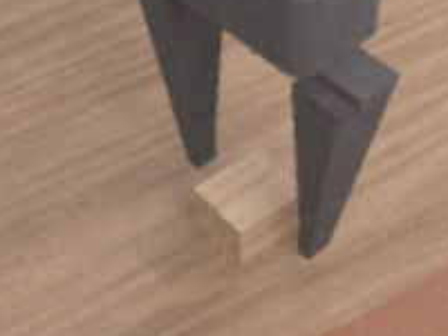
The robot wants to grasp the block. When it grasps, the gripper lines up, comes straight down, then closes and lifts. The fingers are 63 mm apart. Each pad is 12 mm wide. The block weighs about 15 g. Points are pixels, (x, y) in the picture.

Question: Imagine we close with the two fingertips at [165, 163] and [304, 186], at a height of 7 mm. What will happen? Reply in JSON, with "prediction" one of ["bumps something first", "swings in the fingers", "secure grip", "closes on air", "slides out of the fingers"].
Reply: {"prediction": "slides out of the fingers"}
